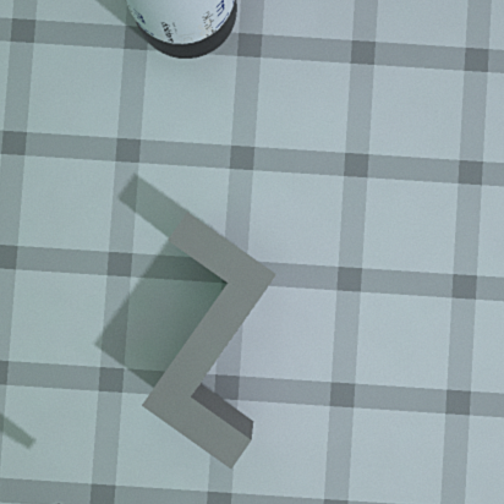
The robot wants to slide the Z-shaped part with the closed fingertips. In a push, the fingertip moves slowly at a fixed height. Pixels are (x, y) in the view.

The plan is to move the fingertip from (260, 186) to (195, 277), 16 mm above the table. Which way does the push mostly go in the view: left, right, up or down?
down

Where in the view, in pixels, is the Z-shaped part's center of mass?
(213, 336)

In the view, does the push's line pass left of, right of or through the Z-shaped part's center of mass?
Left of it

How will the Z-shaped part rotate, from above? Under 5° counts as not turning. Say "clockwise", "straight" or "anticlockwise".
anticlockwise
